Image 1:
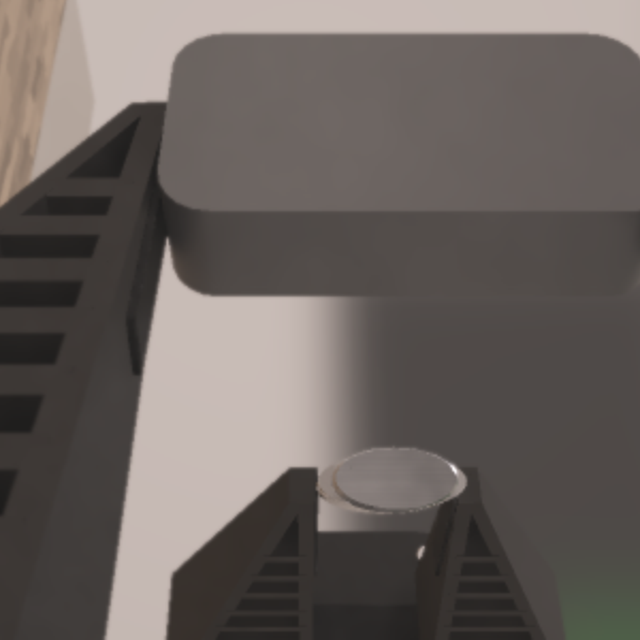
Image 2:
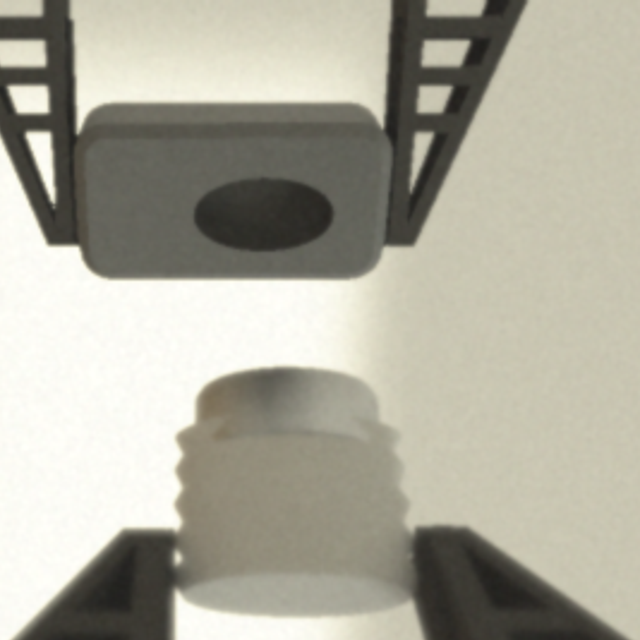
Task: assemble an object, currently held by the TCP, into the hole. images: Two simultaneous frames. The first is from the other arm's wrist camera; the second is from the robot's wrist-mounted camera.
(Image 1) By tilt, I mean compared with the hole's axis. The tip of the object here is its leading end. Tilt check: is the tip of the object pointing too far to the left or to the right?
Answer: right
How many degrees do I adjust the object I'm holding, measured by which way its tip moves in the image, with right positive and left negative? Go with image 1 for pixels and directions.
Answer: -5°
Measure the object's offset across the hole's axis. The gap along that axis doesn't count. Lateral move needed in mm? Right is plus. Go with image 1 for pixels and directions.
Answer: 1.3 mm
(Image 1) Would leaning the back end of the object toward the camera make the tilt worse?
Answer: No
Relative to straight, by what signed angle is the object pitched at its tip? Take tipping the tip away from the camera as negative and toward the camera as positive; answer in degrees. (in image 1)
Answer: +21°
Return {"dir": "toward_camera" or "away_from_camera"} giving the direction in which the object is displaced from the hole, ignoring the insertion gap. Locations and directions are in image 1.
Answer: {"dir": "toward_camera"}
